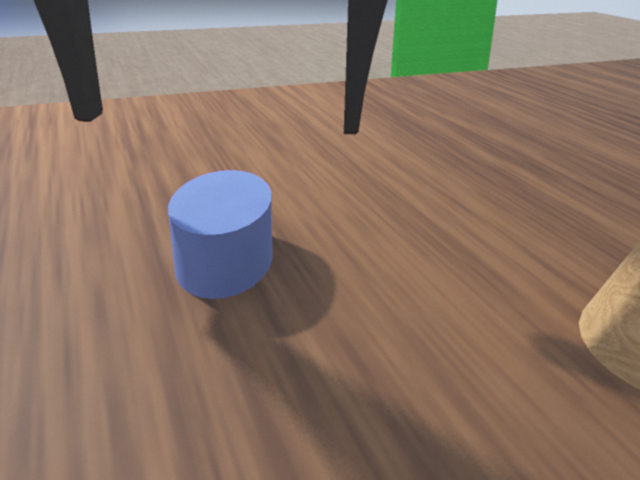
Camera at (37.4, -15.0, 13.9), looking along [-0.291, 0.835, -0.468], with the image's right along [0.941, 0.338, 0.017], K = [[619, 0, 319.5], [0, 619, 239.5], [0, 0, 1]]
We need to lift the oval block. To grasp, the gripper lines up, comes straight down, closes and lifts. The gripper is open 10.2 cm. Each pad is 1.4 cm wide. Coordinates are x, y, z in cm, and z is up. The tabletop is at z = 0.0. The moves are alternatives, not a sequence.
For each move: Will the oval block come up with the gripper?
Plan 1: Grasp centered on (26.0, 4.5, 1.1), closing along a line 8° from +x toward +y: Yes.
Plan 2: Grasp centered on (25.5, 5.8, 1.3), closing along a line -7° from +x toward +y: Yes.
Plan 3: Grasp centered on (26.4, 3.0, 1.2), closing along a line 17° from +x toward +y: No.
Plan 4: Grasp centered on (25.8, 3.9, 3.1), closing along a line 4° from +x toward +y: No.
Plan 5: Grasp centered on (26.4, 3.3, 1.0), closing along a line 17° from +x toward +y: No.
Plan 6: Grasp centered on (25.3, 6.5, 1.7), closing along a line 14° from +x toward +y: Yes.
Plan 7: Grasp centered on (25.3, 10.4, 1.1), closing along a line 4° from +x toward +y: No.
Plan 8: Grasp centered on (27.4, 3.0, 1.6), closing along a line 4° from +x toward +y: No.
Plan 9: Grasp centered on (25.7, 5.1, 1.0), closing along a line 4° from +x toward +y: Yes.
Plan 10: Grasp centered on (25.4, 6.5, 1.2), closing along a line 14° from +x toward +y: Yes.
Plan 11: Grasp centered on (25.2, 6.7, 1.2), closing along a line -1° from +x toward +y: Yes.
